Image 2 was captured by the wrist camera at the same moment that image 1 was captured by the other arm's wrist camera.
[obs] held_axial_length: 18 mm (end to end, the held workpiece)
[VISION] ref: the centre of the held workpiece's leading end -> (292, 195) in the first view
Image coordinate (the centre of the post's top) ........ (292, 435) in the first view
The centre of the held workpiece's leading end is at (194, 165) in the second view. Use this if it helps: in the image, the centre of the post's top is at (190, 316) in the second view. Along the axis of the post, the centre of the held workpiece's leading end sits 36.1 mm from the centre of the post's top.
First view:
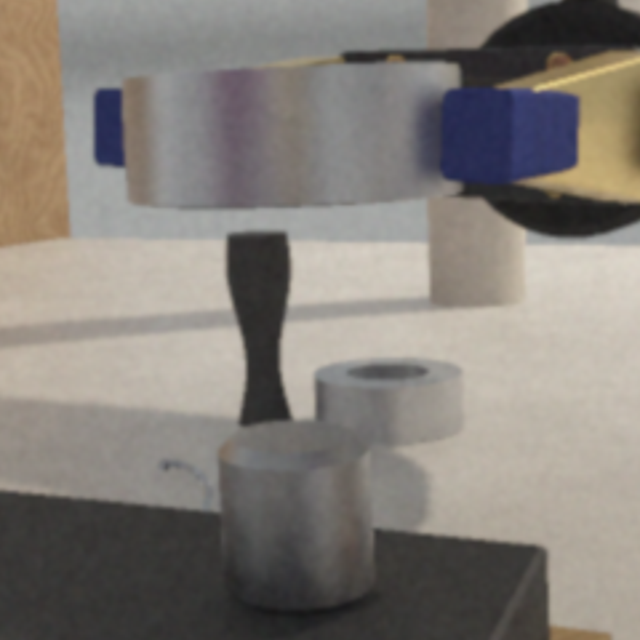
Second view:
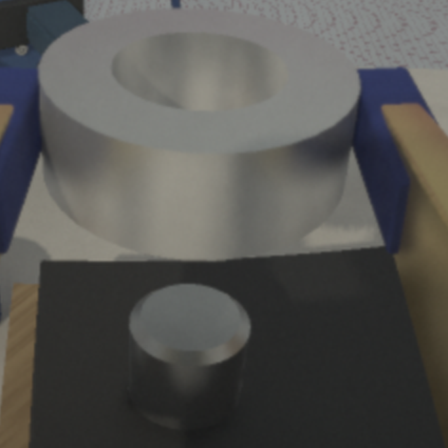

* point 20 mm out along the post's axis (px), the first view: (286, 304)
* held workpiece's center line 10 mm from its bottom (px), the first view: (290, 128)
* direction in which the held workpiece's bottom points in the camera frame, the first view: [0.04, 1.00, 0.07]
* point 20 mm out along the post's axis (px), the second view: (196, 237)
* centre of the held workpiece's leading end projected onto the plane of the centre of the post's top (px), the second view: (183, 319)
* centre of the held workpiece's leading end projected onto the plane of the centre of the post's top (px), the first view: (303, 434)
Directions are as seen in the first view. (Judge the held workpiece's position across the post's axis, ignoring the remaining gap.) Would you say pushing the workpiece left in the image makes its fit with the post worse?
No
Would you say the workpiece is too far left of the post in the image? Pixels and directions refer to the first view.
No
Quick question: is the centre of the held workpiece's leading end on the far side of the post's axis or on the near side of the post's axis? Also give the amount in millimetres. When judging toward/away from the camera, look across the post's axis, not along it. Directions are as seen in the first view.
0.3 mm to the far side
